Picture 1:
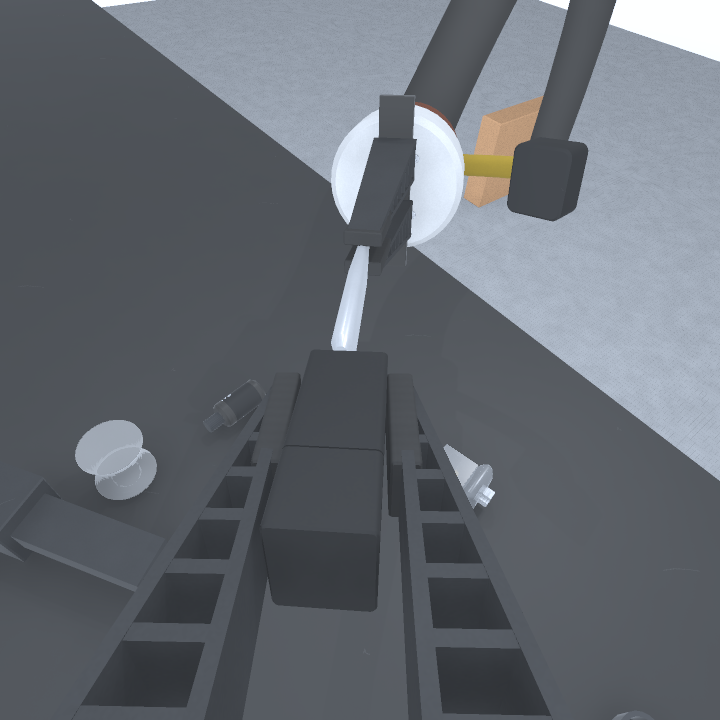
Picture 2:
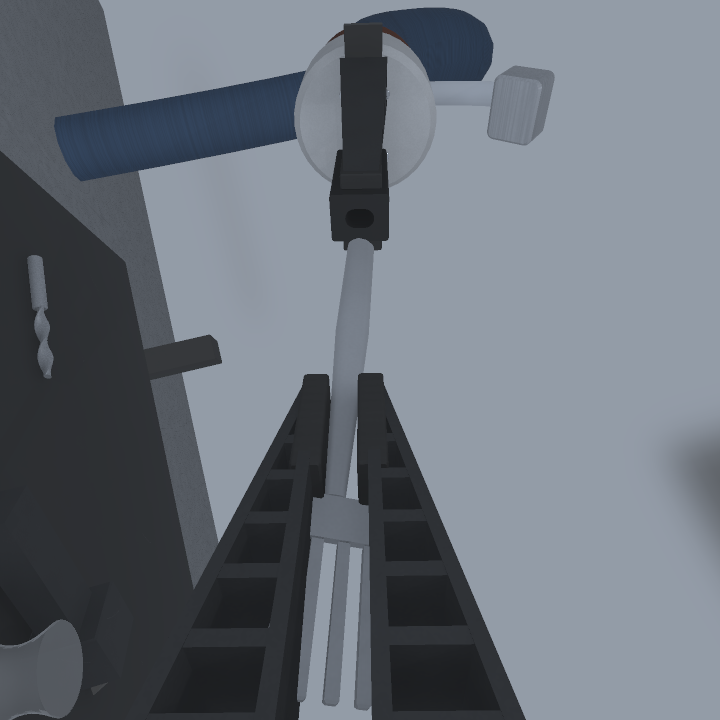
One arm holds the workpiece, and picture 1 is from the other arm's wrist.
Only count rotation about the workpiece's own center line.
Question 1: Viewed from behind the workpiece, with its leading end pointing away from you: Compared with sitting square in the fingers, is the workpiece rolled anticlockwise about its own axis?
no

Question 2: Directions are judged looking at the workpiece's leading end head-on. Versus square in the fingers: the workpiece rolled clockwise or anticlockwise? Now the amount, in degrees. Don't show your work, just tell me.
anticlockwise, 14°

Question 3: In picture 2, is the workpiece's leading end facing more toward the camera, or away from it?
away

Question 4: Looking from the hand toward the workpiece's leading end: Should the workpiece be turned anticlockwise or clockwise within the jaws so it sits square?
anticlockwise

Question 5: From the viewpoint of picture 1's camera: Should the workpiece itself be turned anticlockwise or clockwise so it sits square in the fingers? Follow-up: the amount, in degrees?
clockwise, 14°
